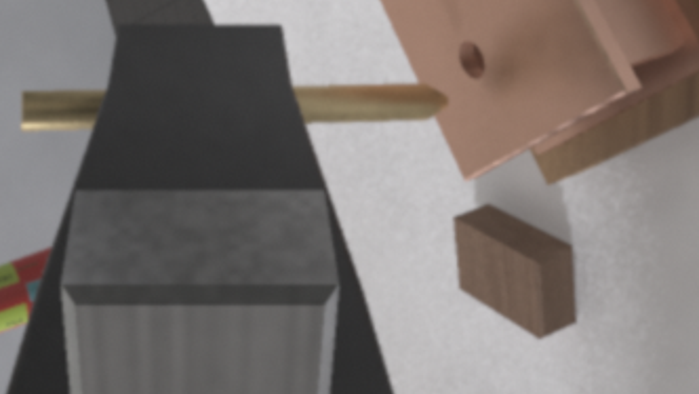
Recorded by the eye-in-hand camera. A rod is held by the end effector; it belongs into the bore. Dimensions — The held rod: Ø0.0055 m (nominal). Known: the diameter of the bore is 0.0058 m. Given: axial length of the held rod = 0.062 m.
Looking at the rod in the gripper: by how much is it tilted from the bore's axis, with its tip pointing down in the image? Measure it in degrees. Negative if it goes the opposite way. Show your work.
Tip at [446, 101]
50 mm back along its center line: [107, 109]
If it were straight, that would be at [134, 204]
The difference has a component of 100.3 px up in the image
At about 7.59 px/mm, that's 100.3 / 7.59 = 13.2 mm
Its rear end leans asin(13.2 / 50) = 15° that way, so its tip points down in the image
Answer: +15
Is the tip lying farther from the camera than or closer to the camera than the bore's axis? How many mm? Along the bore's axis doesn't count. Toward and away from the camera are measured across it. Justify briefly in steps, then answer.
Tip at [446, 101], bore at [471, 59]
Gap along the axis ≈ 4.7 mm
Pushed straight in, it lands at [471, 93]
Its miss has a component of 11.7 px farther from the camera
Scale that way ≈ 4.02 px/mm
Offset = 11.7 / 4.02 = 2.9 mm
Answer: Farther, 2.9 mm
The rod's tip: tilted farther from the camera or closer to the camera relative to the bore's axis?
Closer
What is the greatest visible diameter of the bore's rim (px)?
40 px
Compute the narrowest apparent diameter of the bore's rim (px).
23 px
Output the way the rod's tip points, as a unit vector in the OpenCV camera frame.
[0.98, 0.00, 0.21]
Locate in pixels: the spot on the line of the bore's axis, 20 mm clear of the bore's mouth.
[358, 95]
